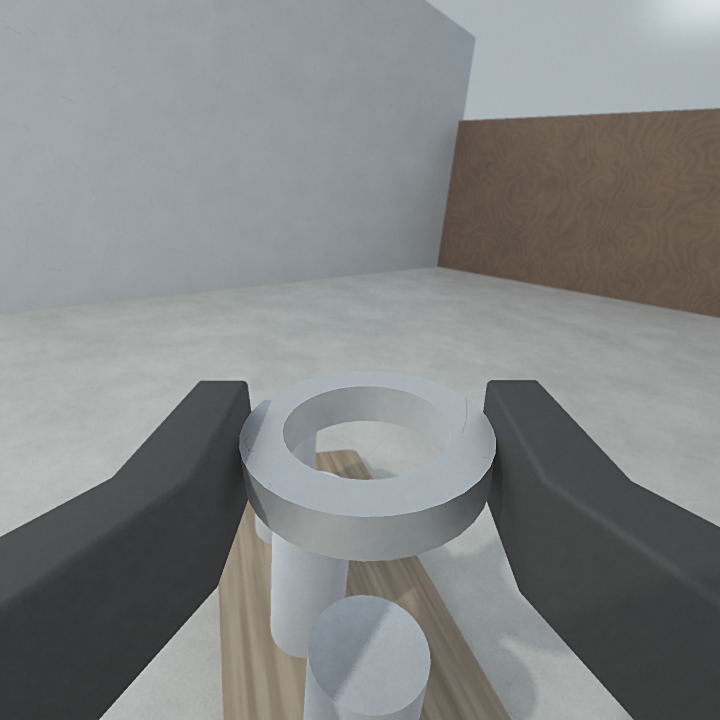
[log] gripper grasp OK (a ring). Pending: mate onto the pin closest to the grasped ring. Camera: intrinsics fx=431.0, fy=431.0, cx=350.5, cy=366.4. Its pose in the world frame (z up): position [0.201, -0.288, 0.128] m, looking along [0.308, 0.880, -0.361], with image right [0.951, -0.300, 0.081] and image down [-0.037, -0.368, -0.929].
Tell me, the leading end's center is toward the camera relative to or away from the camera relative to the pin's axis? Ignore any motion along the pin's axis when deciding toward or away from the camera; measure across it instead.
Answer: Away
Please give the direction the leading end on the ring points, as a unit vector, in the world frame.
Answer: [0.11, 0.04, -0.99]
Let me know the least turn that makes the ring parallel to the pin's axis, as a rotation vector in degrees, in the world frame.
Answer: [-2, 7, 0]
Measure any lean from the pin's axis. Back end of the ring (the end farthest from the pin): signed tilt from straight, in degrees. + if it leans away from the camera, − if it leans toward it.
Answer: -5°
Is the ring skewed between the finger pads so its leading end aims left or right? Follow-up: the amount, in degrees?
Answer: 0°
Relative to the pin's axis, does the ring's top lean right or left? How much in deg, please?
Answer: Left, 5°
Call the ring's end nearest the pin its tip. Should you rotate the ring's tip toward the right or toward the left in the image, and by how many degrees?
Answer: Toward the left, 5°
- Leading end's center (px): (366, 463)
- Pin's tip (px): (369, 647)
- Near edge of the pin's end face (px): (362, 714)
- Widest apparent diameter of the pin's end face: 127 px
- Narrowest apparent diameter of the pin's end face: 115 px
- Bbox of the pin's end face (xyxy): [308, 595, 430, 714]
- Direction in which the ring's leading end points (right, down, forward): [0.02, 0.90, 0.43]
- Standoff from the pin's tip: 35.6 mm
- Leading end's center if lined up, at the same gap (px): (389, 500)
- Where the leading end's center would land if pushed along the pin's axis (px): (351, 600)
